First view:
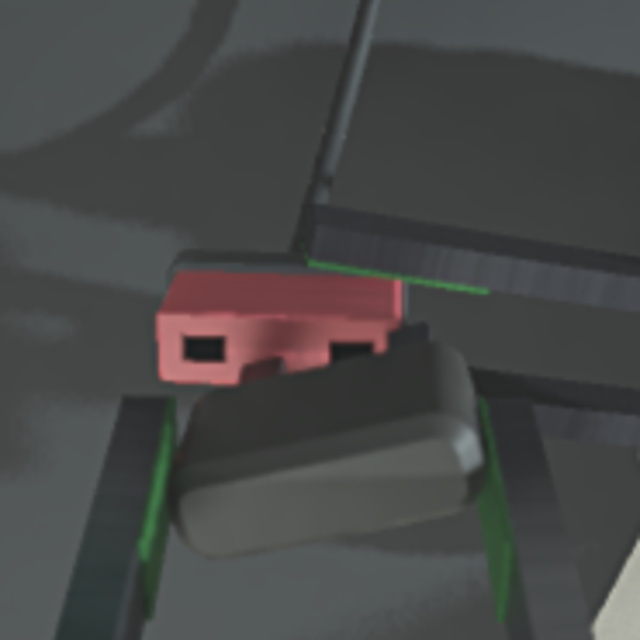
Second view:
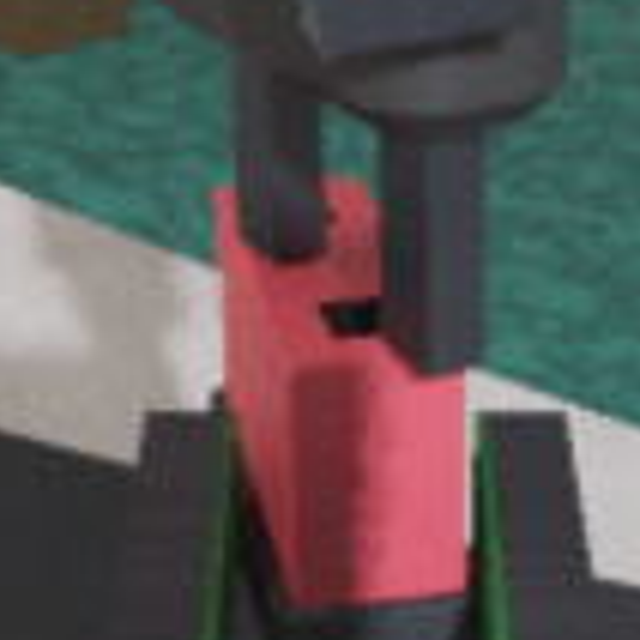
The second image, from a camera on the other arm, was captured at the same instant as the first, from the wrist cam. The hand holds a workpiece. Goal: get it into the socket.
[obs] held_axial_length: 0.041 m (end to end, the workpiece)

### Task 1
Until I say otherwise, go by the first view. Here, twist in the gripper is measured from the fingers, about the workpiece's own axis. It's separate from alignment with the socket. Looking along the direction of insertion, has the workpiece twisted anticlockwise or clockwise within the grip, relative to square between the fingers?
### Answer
anticlockwise

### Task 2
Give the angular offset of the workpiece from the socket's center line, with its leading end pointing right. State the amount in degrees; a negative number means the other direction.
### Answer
0

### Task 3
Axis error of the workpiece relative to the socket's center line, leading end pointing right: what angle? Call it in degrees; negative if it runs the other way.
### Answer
0

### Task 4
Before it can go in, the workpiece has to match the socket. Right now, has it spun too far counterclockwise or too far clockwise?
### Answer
counterclockwise
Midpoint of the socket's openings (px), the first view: (277, 352)
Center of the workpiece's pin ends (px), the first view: (337, 353)
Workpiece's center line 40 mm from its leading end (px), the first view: (322, 494)
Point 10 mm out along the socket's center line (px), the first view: (270, 381)
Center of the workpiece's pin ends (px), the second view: (352, 303)
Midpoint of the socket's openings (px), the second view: (327, 260)
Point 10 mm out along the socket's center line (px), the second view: (323, 125)
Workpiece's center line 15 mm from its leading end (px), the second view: (346, 88)
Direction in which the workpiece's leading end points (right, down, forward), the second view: [0.02, 0.98, 0.20]
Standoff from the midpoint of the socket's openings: 0.2 mm
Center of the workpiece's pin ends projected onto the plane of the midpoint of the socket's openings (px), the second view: (352, 305)
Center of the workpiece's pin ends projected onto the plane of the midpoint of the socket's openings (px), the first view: (337, 353)
